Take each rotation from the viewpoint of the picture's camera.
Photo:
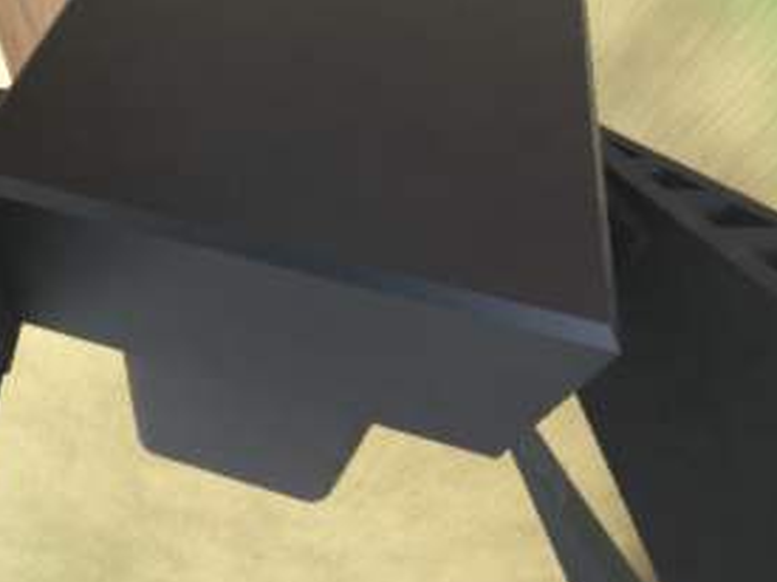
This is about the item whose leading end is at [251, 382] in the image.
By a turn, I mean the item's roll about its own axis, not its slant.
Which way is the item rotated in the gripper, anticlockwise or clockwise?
clockwise
